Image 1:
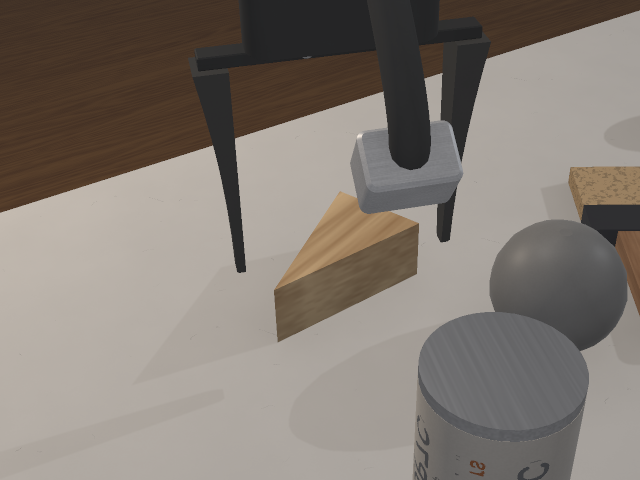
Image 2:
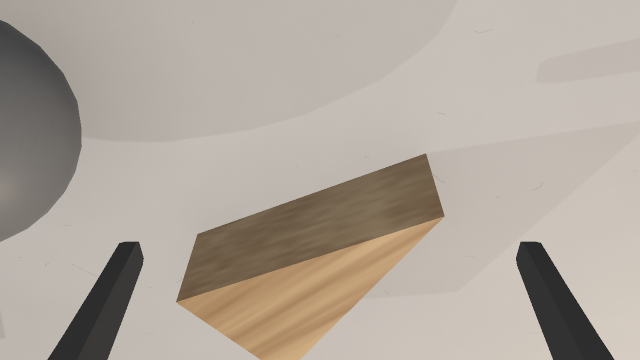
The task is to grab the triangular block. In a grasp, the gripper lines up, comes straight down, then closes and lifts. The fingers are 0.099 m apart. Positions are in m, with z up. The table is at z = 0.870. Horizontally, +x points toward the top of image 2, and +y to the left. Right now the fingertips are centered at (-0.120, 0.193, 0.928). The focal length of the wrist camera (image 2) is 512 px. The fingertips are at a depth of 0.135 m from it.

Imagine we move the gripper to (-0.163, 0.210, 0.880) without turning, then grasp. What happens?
It's held firmly, and lifts cleanly.

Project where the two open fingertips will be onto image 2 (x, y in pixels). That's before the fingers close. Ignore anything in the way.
(156, 244) and (410, 244)

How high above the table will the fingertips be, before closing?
0.010 m
